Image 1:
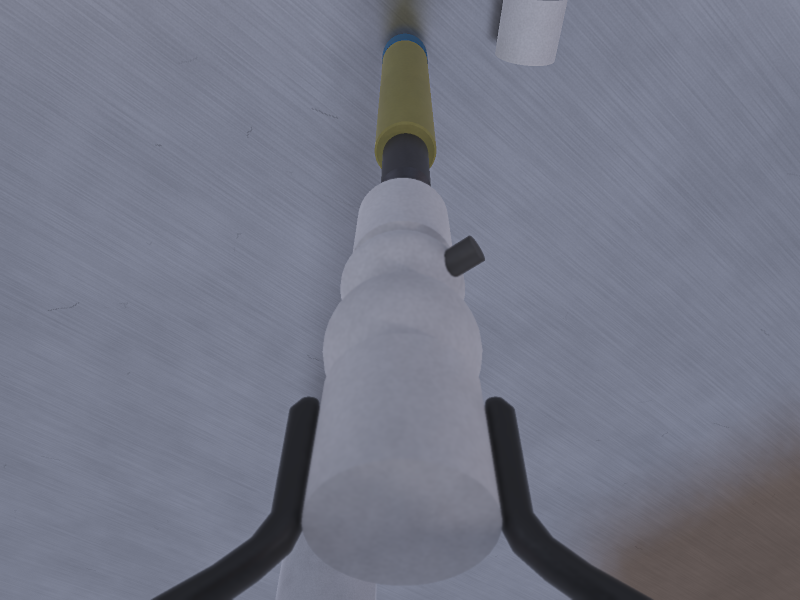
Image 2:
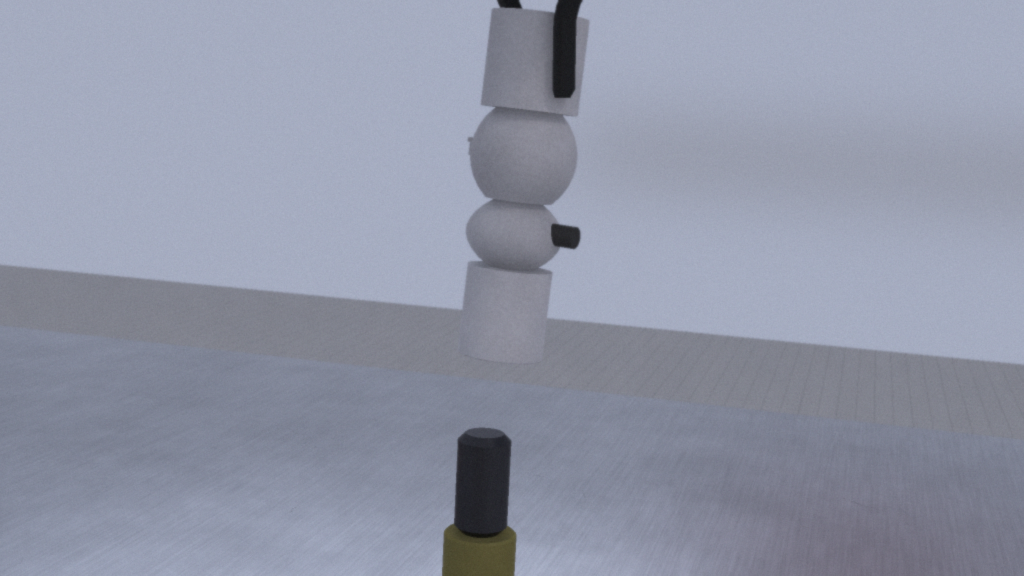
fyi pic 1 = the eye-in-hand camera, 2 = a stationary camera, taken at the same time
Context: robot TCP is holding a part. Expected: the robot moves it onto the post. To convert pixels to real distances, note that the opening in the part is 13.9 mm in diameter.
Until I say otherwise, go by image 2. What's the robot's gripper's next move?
Tilt the part's rear end 4.1° left, pivoting on its leading end. Move the part 2.7 mm left and 2.1 mm to the near side. Then push it straight on.
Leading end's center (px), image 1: [403, 219]
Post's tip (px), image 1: [405, 193]
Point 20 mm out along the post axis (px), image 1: [406, 233]
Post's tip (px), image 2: [484, 432]
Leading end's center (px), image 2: [499, 355]
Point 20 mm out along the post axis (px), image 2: [488, 355]
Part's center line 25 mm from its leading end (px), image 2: [511, 257]
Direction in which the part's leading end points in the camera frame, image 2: [-0.12, 0.99, 0.12]
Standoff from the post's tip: 19.6 mm
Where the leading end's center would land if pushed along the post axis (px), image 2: [495, 431]
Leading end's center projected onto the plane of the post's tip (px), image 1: [403, 181]

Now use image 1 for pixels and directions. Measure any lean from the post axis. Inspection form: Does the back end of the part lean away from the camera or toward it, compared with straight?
The back end leans 4.5° toward the camera.

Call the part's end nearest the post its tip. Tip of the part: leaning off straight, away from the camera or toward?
Away
